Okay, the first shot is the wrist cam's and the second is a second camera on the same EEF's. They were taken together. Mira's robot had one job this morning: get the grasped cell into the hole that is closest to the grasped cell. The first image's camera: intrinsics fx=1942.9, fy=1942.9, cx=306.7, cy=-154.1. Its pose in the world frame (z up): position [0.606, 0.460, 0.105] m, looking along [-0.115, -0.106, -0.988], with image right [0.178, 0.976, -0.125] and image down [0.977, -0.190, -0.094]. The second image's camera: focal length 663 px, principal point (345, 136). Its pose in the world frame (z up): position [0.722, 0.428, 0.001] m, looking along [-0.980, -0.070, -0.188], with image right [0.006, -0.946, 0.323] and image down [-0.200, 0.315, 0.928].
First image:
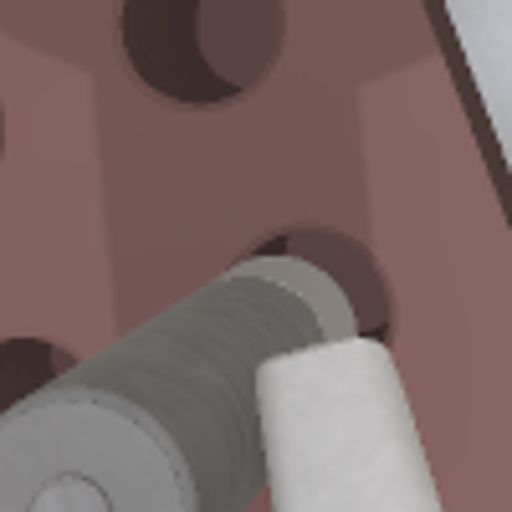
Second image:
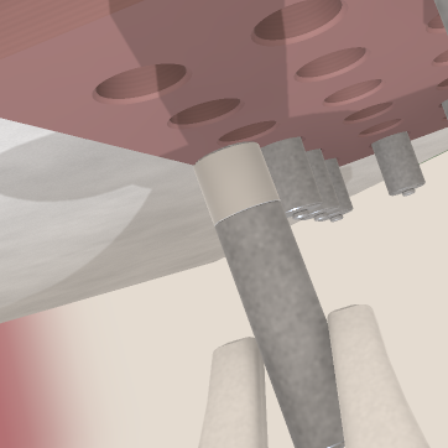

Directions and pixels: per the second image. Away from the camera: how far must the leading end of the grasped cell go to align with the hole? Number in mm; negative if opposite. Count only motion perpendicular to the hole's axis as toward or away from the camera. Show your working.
Leading end at (225, 154), hole at (206, 114)
Gap along the axis ≈ 7.1 mm
Pushed straight in, it lands at (212, 111)
Its miss has a component of 0.6 px towards the camera
Scale that way ≈ 1.81 px/mm
Offset = 0.6 / 1.81 = 0.3 mm
So: 0.3
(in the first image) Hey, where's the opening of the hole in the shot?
(306, 315)
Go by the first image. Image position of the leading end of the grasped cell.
(277, 337)
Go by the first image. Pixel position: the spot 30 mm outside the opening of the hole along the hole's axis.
(234, 397)
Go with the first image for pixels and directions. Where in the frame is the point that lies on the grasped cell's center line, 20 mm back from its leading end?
(206, 400)
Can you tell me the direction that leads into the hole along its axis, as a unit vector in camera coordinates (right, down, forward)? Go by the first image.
[0.13, 0.09, 0.99]
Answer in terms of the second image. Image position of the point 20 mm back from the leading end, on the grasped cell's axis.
(271, 277)
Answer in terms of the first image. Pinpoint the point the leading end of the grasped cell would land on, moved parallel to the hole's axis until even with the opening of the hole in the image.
(292, 321)
